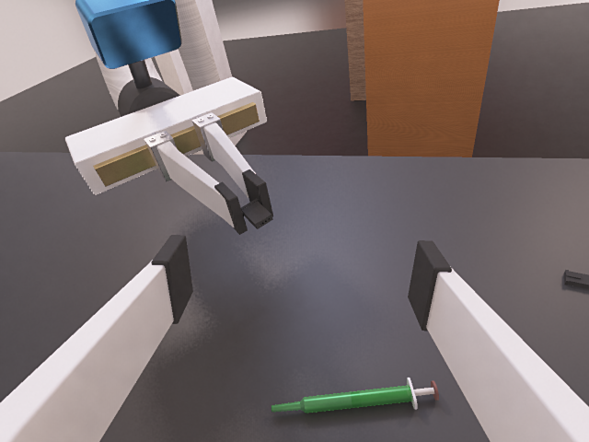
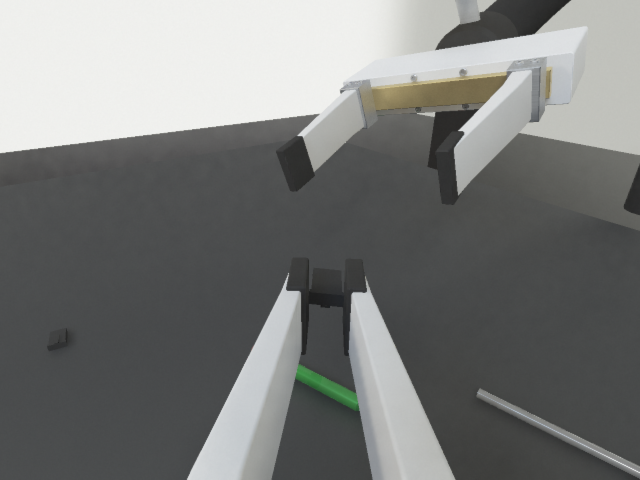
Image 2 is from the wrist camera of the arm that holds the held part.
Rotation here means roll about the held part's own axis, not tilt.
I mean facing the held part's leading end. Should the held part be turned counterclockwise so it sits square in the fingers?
No
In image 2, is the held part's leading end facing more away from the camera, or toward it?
Away
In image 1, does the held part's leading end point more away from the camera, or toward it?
Toward
